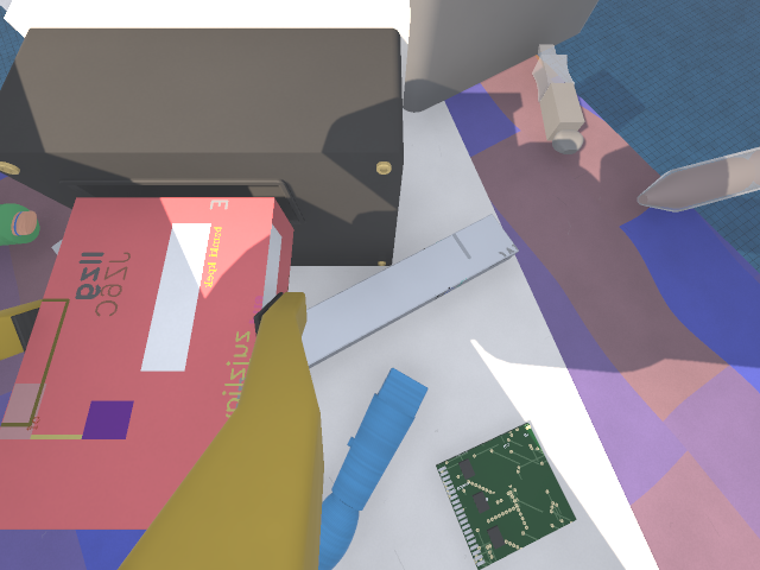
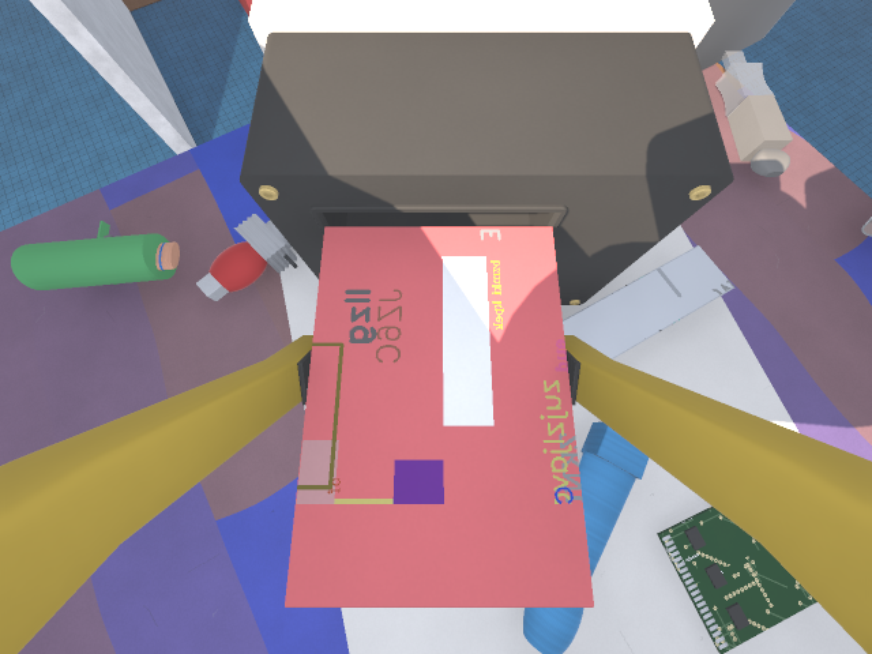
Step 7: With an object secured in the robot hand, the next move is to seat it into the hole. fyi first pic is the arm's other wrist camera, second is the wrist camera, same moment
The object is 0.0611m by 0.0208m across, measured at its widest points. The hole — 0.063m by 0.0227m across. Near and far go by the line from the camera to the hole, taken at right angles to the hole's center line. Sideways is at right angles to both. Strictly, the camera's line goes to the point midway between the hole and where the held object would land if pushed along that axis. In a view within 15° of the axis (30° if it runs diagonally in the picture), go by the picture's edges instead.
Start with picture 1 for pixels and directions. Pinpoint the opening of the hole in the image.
(197, 207)
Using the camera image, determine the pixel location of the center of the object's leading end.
(196, 214)
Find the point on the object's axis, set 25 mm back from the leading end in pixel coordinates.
(182, 284)
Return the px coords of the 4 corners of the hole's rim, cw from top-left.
(73, 187), (277, 187), (297, 222), (133, 222)
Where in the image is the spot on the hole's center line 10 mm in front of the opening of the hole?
(192, 233)
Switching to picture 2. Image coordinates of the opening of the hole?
(438, 237)
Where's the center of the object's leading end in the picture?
(438, 246)
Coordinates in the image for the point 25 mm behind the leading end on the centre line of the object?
(438, 326)
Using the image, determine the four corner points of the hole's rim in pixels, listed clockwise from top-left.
(321, 214), (555, 214), (532, 255), (343, 255)
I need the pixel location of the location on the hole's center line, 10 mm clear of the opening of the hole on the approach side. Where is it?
(438, 267)
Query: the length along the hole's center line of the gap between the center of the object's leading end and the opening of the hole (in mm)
3.0
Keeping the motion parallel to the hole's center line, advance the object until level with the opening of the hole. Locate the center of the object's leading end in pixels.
(438, 237)
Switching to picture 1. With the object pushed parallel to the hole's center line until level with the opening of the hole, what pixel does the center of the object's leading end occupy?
(197, 207)
